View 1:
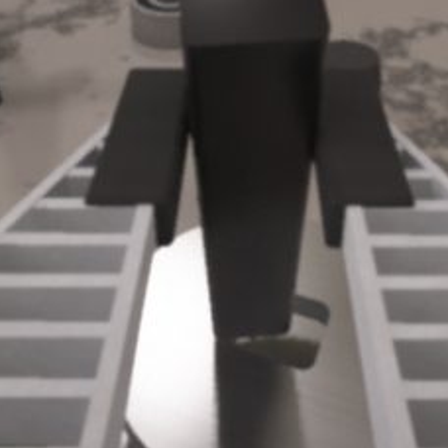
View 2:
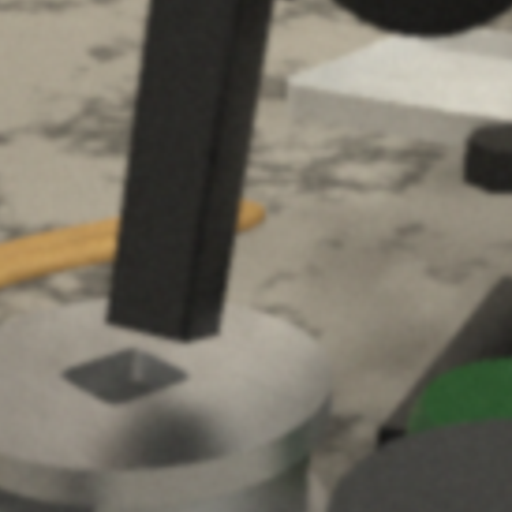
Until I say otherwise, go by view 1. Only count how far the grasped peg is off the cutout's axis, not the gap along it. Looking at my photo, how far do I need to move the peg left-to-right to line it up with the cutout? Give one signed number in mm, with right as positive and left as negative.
+7 mm

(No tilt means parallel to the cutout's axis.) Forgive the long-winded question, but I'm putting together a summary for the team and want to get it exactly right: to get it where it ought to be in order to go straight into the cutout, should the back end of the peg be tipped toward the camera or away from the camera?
Away

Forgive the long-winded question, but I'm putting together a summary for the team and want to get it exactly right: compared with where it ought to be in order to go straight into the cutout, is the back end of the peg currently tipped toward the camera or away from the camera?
Toward

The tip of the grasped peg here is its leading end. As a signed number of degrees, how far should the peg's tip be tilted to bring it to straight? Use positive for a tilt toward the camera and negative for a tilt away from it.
+17°

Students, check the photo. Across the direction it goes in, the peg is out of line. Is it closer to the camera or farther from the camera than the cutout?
Closer

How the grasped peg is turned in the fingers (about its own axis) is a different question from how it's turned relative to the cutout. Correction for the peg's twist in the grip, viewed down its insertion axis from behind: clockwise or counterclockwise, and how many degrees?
Clockwise 5°

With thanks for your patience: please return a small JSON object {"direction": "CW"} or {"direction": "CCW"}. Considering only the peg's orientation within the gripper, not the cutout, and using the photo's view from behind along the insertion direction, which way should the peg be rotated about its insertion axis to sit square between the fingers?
{"direction": "CW"}

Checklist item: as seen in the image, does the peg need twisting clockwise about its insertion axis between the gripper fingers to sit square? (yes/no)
Yes

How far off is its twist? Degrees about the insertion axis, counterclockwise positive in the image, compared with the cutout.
+25
